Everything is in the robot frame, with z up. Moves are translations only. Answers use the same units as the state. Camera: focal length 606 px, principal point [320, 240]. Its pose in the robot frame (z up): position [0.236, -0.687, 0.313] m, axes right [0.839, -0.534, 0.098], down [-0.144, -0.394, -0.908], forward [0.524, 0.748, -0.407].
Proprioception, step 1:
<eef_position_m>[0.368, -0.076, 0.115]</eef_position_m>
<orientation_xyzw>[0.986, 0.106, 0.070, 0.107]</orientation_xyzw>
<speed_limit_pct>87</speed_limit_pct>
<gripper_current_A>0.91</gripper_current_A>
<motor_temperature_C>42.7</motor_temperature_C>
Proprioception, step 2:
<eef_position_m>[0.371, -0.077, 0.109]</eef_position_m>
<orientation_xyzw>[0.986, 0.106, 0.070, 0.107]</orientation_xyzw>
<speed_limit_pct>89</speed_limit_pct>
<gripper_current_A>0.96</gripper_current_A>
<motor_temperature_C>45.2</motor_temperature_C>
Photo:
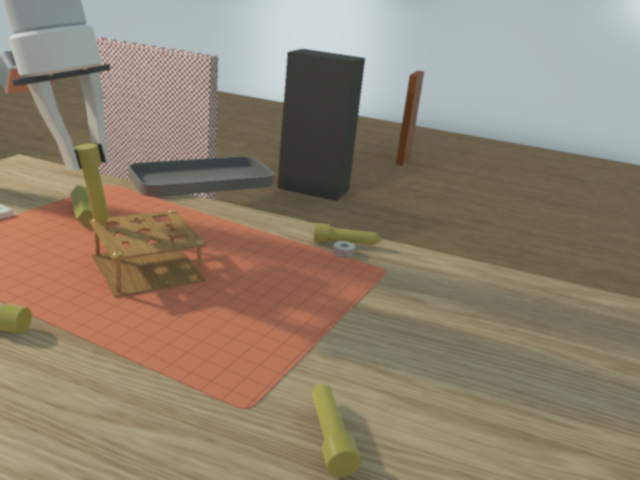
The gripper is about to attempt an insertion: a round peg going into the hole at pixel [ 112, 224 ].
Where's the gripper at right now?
[0.371, -0.077, 0.109]
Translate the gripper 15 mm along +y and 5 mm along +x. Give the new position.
[0.376, -0.062, 0.109]
